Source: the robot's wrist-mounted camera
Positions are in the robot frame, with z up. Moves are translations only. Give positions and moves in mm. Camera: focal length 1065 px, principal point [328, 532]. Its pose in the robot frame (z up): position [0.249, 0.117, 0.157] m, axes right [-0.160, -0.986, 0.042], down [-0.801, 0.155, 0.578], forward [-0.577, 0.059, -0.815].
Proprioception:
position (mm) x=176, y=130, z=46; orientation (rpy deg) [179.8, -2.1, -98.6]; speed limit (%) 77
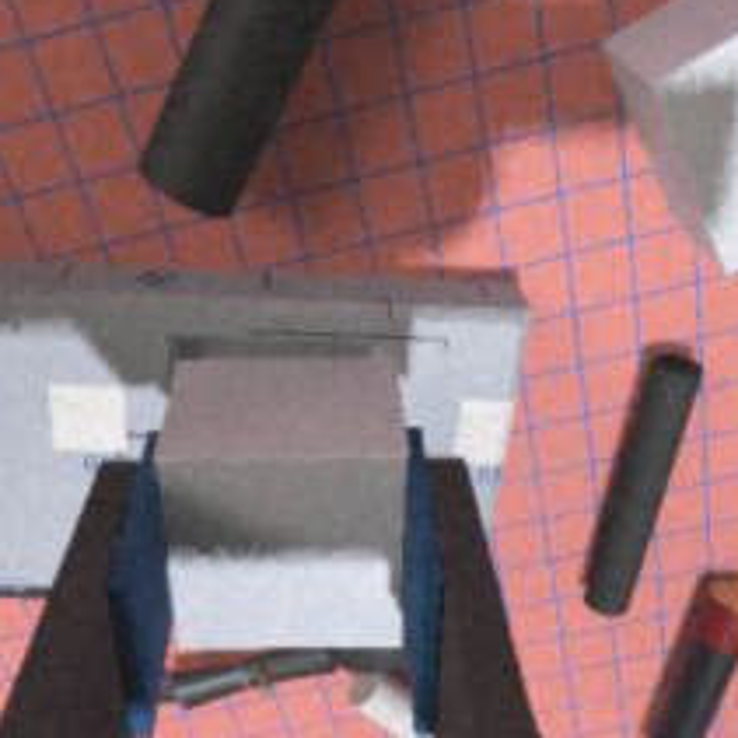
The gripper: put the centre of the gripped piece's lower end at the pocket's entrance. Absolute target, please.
x=168, y=134, z=26
